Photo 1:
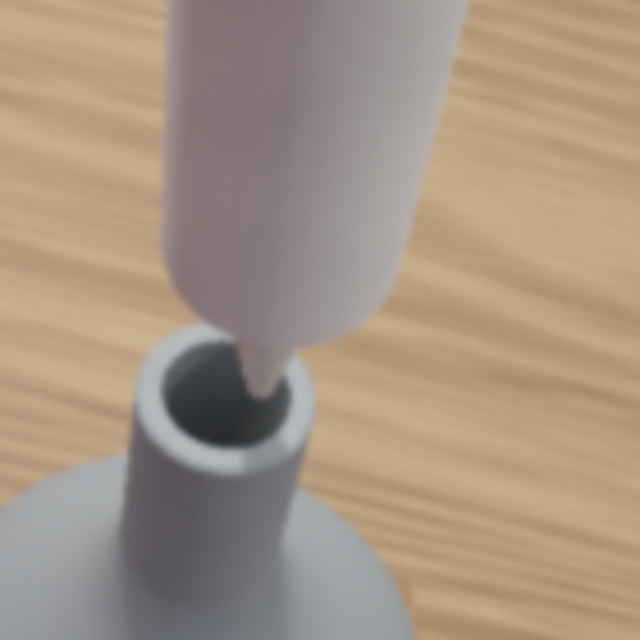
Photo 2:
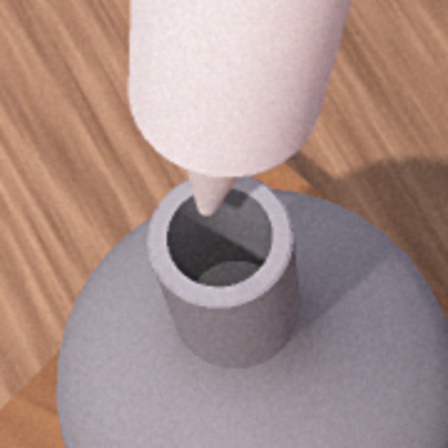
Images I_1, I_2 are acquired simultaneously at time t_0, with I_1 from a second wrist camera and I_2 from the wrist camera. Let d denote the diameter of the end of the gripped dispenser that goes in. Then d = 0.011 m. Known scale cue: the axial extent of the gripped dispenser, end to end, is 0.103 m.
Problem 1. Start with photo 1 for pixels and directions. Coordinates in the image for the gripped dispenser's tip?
(260, 387)
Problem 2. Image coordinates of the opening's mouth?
(226, 393)
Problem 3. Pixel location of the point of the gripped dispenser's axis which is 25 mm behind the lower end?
(279, 251)
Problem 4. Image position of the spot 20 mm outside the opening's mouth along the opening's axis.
(251, 260)
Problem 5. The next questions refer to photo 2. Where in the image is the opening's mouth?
(219, 236)
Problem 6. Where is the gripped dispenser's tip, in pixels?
(207, 206)
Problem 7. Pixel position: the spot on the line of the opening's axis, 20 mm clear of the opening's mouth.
(203, 168)
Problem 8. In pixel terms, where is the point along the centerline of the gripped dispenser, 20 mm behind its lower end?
(219, 123)
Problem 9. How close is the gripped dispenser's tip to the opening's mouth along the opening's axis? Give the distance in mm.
2.7 mm
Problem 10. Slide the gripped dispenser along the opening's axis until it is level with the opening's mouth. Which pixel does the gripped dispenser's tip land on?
(209, 215)
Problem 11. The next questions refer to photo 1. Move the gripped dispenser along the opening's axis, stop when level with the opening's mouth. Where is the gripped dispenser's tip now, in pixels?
(256, 403)
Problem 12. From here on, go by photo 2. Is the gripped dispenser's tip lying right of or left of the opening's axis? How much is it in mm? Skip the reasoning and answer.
0.6 mm left
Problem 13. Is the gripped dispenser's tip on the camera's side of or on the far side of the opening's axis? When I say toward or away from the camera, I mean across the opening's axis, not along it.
far side
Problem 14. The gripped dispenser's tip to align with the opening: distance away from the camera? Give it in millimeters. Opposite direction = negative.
-2.8
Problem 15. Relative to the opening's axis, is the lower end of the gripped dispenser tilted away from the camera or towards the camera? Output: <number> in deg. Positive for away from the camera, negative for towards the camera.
-1
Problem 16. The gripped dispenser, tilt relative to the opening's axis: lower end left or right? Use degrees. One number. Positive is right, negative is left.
-9
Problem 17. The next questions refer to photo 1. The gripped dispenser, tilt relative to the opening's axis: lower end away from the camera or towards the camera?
away
